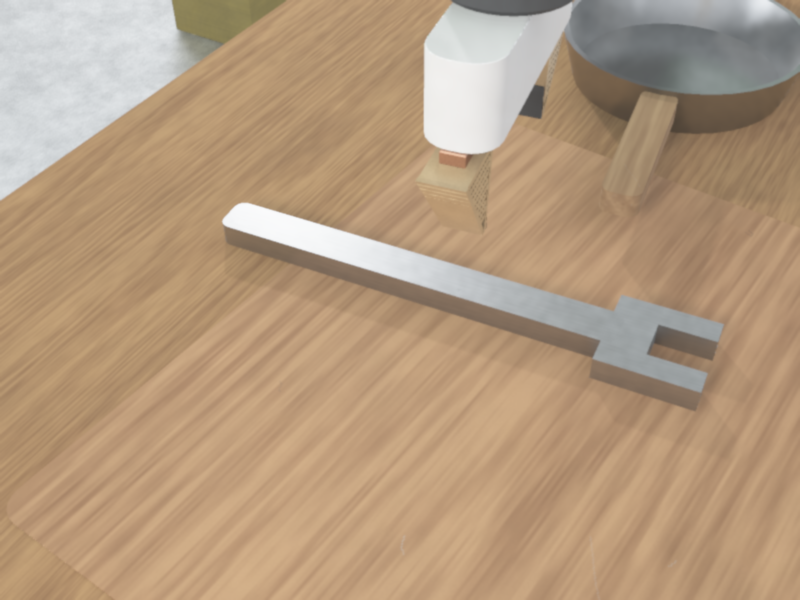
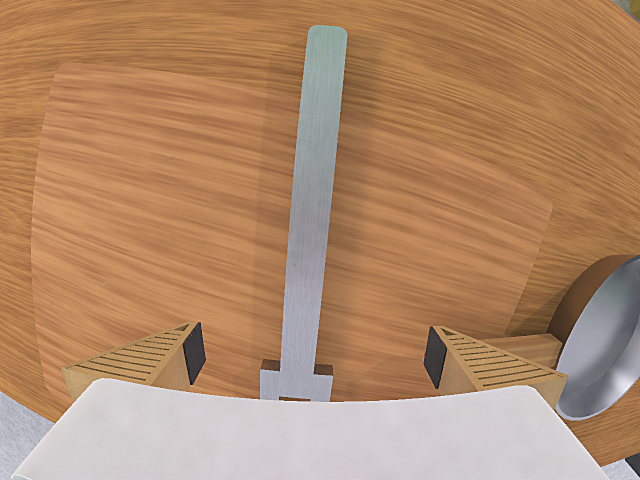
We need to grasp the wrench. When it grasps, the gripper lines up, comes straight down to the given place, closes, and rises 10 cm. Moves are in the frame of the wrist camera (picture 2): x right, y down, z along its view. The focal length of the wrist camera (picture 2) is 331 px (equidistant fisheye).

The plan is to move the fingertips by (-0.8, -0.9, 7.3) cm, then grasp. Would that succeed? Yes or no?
Yes
